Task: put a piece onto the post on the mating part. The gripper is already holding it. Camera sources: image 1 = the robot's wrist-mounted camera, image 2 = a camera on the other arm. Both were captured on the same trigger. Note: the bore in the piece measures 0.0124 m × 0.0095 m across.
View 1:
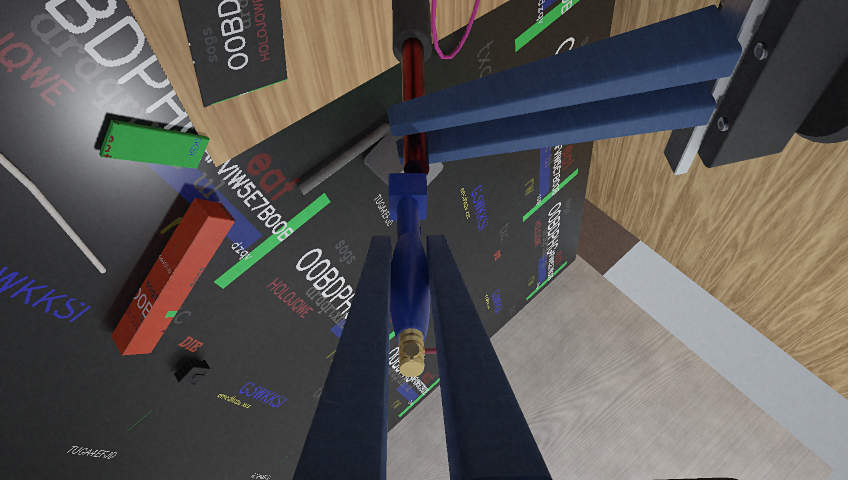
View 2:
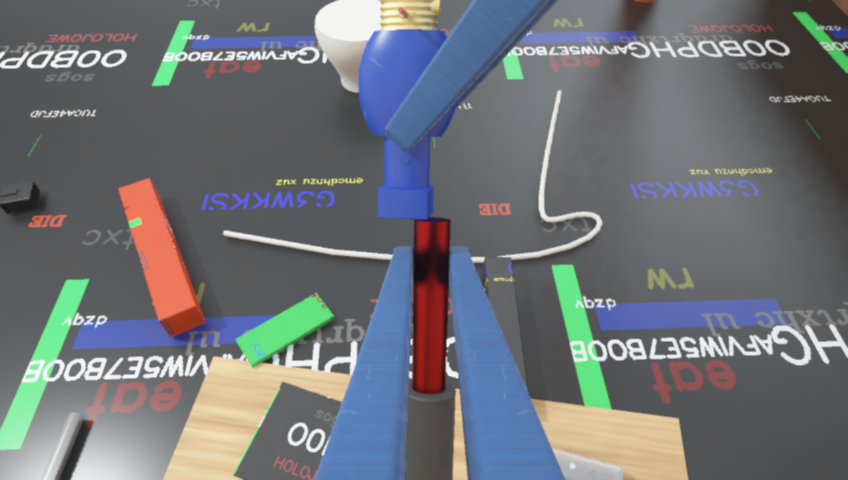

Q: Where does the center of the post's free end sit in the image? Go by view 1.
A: (416, 169)
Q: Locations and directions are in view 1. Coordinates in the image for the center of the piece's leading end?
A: (407, 185)
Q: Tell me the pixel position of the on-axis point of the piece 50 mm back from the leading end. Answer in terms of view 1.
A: (410, 321)
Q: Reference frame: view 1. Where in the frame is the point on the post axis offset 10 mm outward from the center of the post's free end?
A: (417, 194)
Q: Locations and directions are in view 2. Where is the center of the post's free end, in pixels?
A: (432, 219)
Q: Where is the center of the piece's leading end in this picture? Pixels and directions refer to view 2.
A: (406, 215)
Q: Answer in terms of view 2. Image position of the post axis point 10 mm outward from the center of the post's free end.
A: (433, 187)
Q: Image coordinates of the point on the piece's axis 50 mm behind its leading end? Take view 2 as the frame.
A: (408, 50)
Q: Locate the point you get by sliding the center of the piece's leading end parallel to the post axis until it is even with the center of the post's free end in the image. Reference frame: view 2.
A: (406, 216)
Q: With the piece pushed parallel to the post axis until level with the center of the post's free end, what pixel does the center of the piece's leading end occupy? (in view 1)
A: (407, 185)
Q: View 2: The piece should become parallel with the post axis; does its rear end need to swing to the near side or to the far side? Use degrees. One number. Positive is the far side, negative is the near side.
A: 0
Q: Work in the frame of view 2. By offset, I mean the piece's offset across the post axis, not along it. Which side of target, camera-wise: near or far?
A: Far.
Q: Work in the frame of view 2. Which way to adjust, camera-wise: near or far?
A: Near.
